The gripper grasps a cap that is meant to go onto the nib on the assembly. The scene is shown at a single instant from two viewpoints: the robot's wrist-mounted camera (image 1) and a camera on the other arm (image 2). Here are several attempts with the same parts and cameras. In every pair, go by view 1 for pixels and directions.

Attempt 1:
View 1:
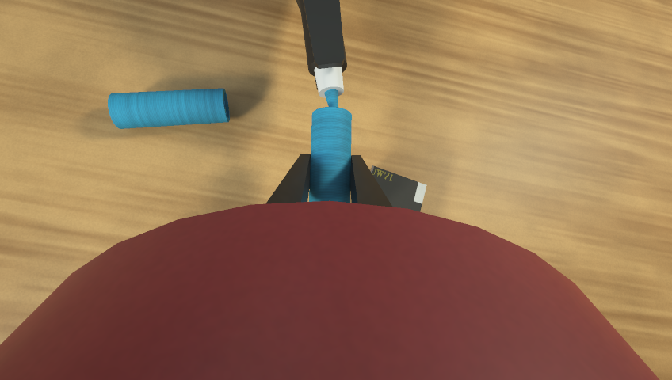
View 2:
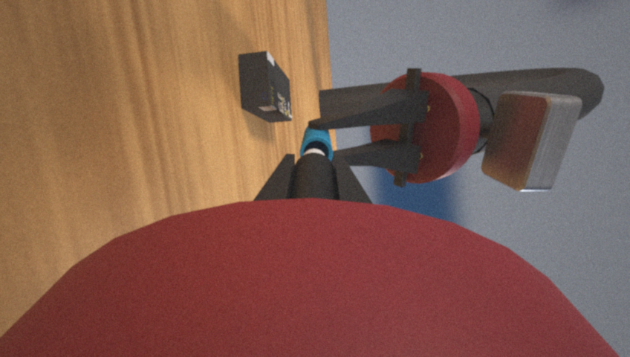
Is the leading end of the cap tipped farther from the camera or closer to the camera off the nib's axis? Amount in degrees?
1.0 deg farther
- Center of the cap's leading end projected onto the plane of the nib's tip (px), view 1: x=330, y=107
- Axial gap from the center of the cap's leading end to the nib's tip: 3.0 mm

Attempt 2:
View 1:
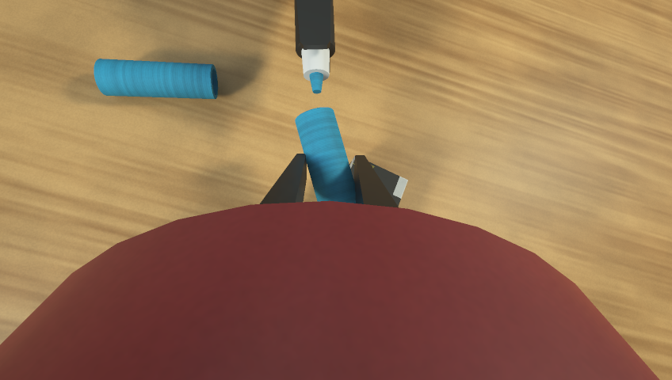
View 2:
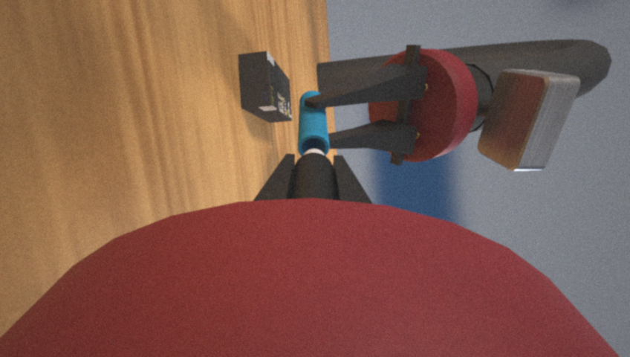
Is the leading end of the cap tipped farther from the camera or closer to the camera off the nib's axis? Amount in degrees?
1.6 deg closer
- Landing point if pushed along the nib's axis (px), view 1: x=313, y=92
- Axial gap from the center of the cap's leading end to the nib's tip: 10.3 mm

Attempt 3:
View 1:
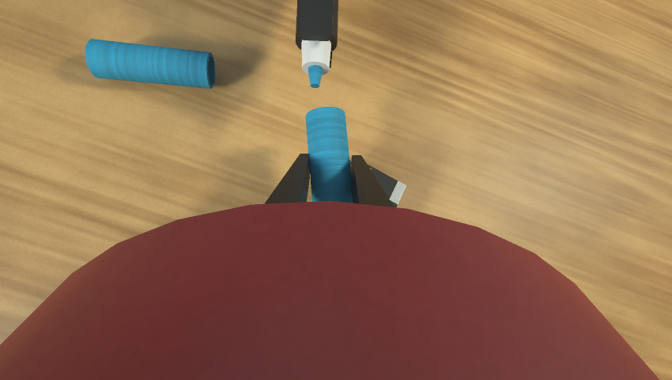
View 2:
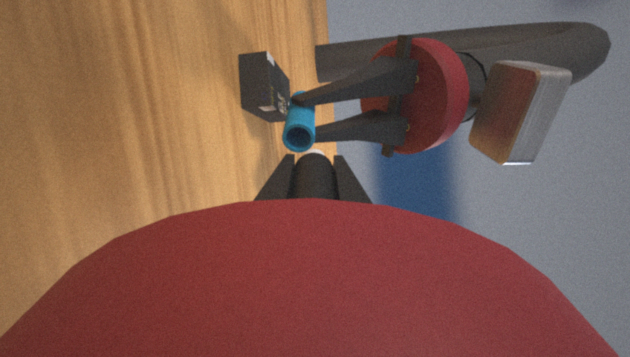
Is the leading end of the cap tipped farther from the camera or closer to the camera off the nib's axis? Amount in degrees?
0.0 deg
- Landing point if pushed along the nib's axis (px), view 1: x=325, y=95
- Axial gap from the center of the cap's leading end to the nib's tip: 8.5 mm

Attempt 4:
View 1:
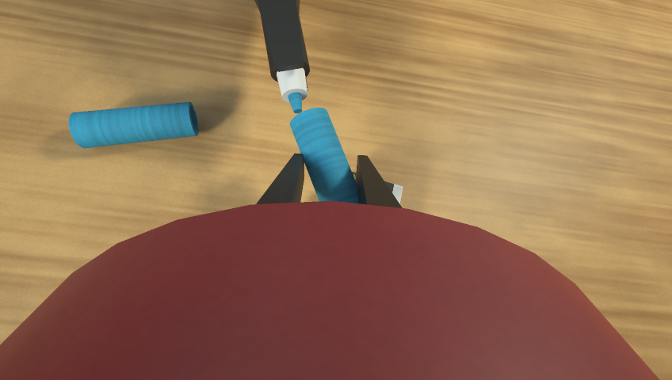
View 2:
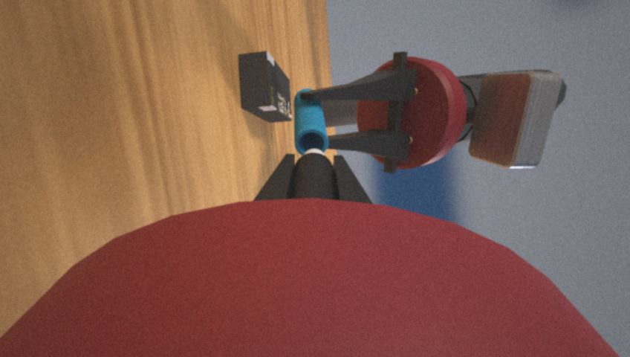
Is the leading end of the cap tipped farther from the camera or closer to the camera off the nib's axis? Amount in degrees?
4.2 deg closer
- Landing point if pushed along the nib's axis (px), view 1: x=307, y=111
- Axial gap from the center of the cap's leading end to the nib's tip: 2.9 mm
